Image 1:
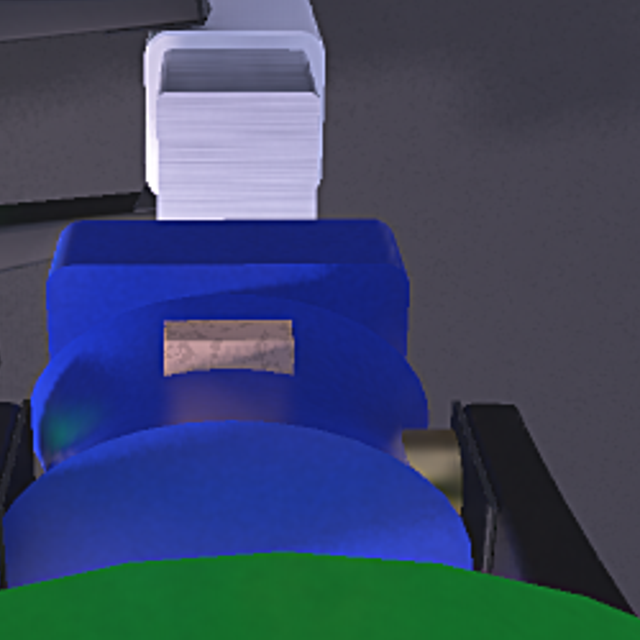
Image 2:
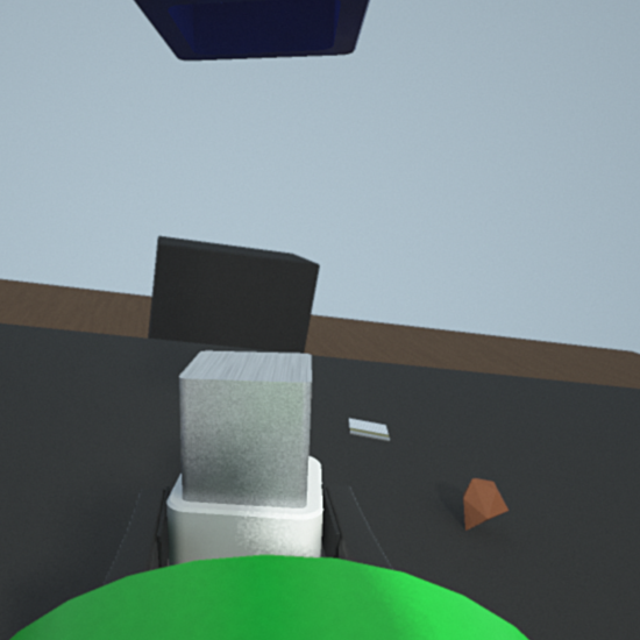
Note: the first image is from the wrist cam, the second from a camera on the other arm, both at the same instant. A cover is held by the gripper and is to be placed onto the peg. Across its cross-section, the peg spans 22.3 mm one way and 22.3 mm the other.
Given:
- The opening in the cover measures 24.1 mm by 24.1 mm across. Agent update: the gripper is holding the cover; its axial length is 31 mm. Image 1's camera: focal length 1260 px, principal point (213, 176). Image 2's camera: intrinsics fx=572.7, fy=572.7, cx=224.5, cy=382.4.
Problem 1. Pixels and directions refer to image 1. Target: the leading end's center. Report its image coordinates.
(227, 366)

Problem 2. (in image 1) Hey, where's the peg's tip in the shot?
(237, 168)

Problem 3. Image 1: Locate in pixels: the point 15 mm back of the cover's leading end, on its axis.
(228, 451)

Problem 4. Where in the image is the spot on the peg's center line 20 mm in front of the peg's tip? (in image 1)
(240, 224)

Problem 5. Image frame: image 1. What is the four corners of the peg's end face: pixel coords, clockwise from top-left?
(156, 91), (320, 92), (314, 242), (158, 242)

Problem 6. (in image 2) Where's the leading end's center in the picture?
(258, 30)

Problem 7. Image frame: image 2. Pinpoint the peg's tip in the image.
(250, 364)

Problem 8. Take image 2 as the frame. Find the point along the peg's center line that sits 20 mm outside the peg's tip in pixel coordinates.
(251, 253)

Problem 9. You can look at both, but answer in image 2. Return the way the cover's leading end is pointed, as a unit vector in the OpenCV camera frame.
[0.00, 0.96, 0.26]

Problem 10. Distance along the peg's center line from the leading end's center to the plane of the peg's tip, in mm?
54.0 mm

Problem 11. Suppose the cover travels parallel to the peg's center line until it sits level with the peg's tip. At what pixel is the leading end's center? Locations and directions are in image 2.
(254, 367)

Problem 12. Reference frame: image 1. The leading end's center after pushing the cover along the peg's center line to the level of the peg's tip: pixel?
(222, 175)

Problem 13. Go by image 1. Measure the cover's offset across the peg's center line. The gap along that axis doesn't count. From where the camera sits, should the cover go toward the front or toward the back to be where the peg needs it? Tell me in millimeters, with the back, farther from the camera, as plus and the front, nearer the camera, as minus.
-0.9 mm
